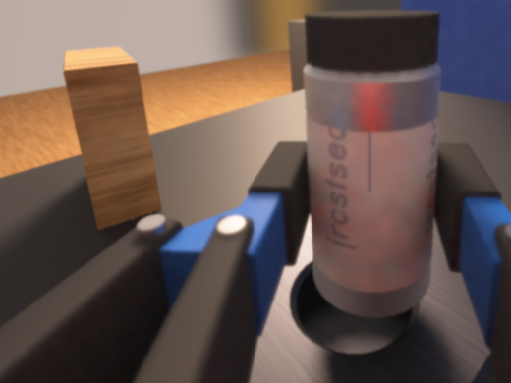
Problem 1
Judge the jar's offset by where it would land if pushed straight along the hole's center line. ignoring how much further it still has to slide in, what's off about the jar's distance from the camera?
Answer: it's too close
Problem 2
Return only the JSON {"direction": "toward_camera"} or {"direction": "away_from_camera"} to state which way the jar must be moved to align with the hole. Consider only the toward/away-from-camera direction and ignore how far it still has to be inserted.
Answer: {"direction": "away_from_camera"}
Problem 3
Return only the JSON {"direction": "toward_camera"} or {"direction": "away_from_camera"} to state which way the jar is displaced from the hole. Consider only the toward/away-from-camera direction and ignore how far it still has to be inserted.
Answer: {"direction": "toward_camera"}
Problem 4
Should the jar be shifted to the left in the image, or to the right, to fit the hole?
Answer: It should be shifted to the left.
